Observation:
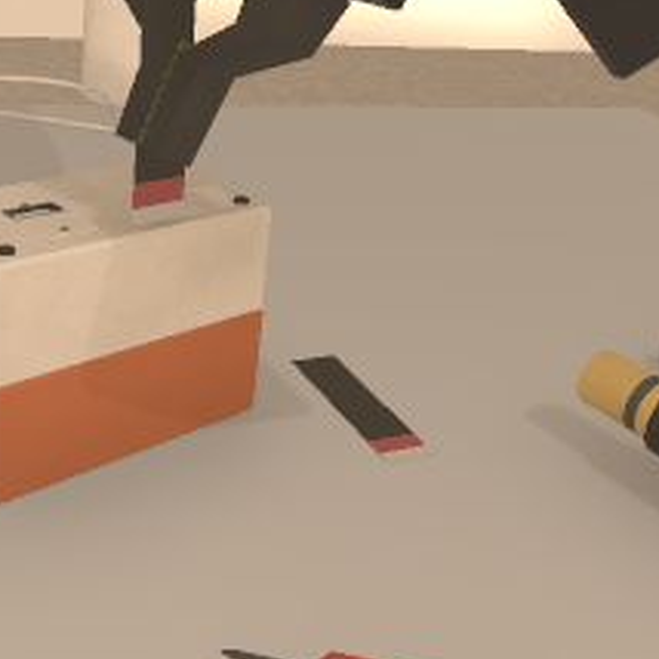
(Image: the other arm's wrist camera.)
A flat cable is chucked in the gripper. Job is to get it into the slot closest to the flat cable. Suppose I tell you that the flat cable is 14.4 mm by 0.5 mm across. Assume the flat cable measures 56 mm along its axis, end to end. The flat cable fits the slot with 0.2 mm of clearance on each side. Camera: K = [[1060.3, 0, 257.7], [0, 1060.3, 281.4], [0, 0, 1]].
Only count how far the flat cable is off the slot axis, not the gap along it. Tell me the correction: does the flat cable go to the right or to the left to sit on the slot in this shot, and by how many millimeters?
To the right, 3.3 millimeters
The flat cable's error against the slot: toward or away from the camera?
Toward
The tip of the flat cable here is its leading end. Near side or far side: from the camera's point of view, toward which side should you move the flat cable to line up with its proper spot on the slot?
Far side
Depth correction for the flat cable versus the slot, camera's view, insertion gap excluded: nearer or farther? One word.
farther
